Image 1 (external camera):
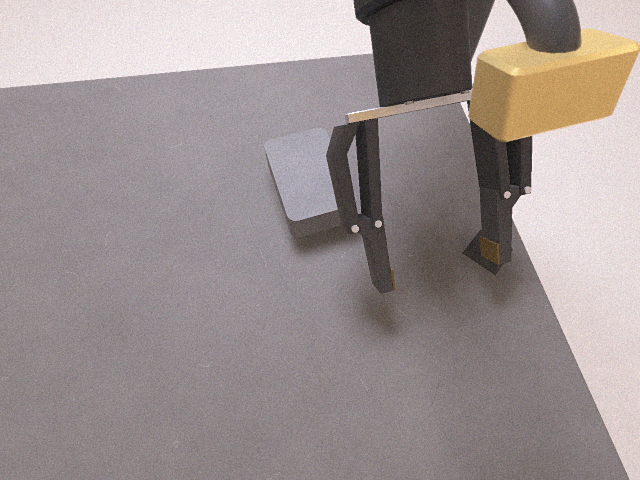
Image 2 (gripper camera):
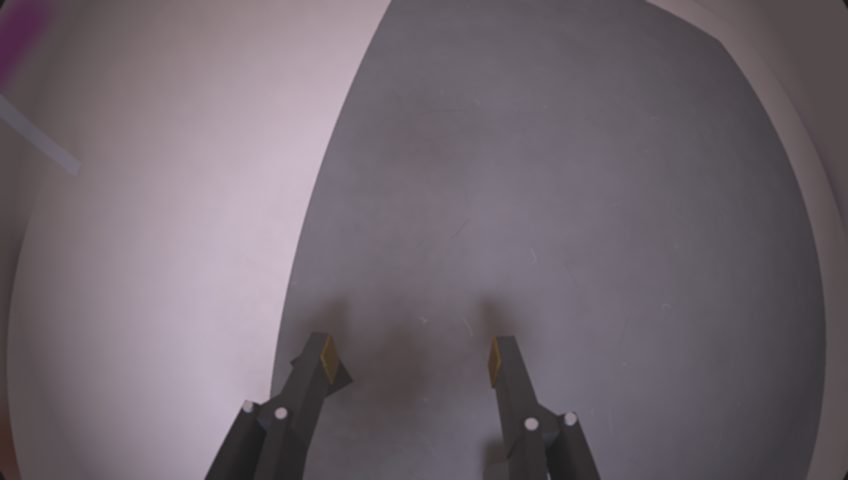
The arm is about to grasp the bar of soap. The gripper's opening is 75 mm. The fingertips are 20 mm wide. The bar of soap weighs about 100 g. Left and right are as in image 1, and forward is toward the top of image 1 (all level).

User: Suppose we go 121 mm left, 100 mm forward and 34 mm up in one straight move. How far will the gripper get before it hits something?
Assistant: All the way
